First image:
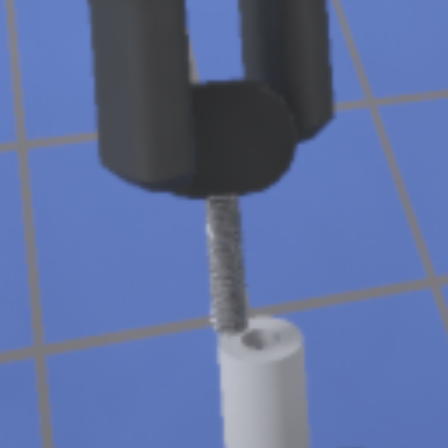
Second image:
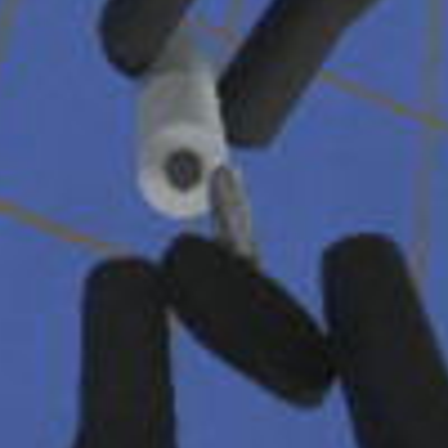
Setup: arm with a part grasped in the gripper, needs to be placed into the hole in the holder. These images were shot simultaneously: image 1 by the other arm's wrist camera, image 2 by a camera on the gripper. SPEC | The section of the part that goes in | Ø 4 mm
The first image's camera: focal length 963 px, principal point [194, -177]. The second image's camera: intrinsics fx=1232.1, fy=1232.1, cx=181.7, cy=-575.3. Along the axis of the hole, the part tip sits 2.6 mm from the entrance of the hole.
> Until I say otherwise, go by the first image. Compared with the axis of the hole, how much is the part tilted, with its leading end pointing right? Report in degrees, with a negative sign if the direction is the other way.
0
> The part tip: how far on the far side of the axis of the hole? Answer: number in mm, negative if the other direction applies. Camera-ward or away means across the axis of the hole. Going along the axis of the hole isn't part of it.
-2.5
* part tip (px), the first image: [230, 328]
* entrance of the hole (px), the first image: [260, 338]
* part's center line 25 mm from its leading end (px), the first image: [215, 97]
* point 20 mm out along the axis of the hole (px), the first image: [248, 158]
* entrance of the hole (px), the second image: [183, 170]
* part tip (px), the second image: [224, 183]
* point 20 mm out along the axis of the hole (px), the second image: [198, 294]
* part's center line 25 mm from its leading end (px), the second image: [254, 352]
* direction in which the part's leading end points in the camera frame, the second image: [-0.06, 0.06, 1.00]
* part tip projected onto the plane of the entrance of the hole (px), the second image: [222, 169]
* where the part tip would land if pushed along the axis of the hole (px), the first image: [232, 352]
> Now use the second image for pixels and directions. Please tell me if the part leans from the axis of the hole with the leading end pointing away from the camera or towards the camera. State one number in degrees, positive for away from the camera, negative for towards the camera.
0
